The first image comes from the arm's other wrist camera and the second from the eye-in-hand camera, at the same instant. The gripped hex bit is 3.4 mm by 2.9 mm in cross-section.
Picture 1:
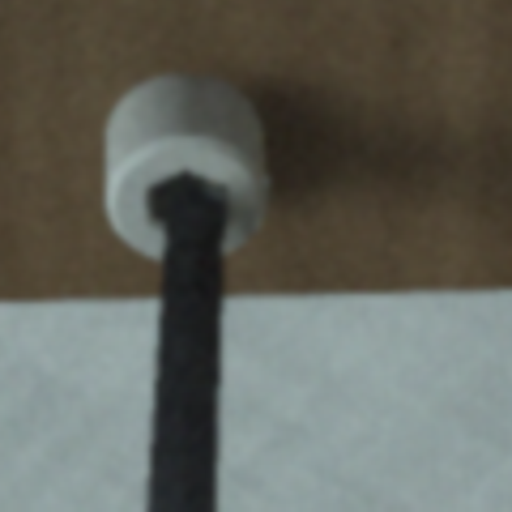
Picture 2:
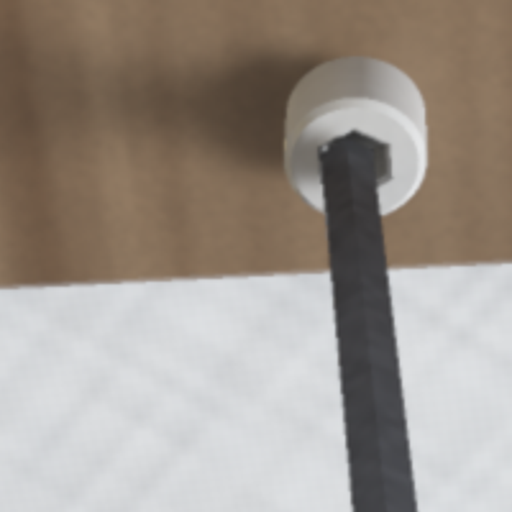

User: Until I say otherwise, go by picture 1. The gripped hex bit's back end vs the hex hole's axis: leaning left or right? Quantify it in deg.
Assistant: 4° left
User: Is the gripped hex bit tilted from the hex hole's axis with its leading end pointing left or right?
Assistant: Right
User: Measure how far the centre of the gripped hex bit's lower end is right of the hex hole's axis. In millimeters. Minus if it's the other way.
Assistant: 0.4
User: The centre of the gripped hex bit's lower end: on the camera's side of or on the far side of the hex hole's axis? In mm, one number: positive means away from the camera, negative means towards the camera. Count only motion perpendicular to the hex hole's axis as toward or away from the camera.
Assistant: 0.2
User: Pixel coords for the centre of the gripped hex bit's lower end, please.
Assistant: [196, 212]
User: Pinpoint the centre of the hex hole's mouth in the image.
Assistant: [187, 205]
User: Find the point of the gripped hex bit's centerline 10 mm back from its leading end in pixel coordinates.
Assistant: [188, 367]
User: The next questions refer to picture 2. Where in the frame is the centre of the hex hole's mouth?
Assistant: [354, 163]
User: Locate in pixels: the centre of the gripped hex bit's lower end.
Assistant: [346, 162]
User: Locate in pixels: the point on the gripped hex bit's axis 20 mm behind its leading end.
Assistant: [369, 375]
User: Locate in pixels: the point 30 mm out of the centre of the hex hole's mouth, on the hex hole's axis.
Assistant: [348, 502]
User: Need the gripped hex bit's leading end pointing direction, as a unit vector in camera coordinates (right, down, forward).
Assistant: [-0.01, -0.59, 0.81]
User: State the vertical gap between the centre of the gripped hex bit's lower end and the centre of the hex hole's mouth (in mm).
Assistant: 0.2
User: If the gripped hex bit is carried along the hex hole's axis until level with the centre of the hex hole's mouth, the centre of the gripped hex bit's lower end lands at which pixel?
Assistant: [346, 160]
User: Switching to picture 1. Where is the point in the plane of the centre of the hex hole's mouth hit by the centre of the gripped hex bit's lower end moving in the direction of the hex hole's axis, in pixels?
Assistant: [195, 209]
